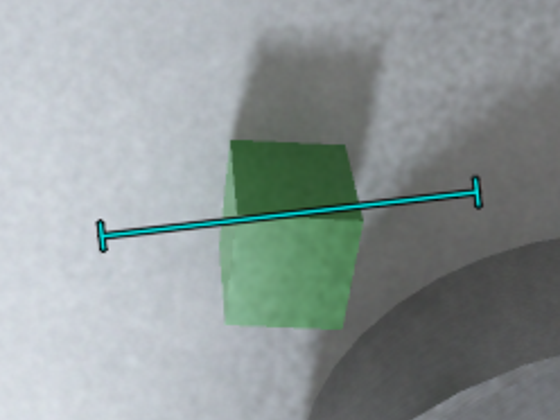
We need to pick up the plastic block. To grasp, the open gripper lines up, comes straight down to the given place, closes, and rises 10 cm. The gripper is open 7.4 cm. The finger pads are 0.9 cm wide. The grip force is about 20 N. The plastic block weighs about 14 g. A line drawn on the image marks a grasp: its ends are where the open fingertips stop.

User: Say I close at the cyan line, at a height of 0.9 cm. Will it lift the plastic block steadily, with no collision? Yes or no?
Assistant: Yes
